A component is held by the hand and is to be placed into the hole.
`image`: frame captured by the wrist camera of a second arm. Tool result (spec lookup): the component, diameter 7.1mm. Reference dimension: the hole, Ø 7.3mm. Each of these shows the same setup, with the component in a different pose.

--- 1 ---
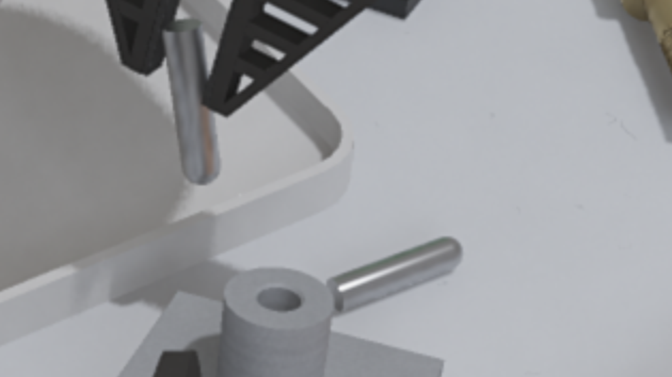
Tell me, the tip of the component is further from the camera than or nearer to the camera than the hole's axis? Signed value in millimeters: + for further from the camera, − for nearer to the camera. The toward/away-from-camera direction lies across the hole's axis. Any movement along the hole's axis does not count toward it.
31.0
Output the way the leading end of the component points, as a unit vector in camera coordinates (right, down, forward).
[0.09, 0.87, 0.49]

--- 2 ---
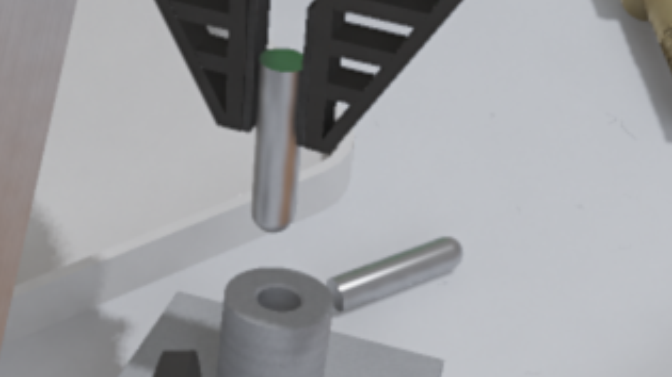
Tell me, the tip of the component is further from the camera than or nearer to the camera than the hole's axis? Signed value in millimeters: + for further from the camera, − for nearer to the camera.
-3.5
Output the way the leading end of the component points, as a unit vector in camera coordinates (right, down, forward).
[-0.08, 0.78, 0.62]

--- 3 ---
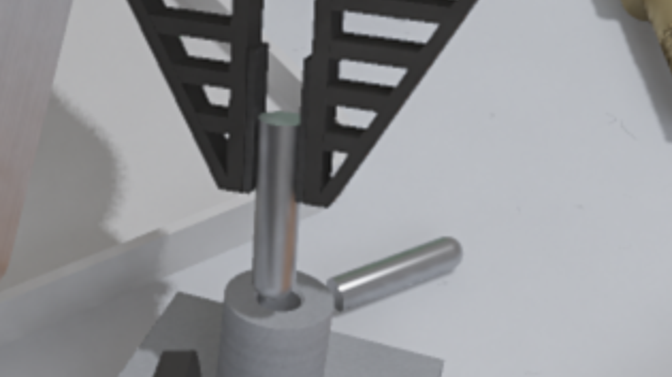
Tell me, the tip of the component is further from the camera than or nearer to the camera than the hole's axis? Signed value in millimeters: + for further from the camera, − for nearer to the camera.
-5.5
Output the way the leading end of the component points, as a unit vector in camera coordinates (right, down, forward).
[-0.06, 0.90, 0.42]

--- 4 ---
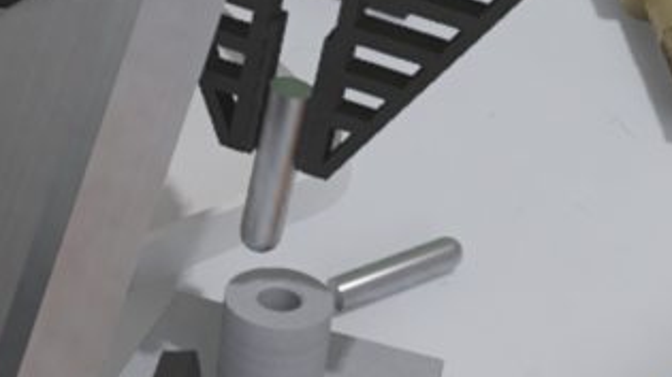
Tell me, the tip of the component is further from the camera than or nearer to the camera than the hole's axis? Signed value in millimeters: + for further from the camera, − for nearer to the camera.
3.5
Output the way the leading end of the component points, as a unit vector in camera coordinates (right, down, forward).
[-0.20, 0.80, 0.56]
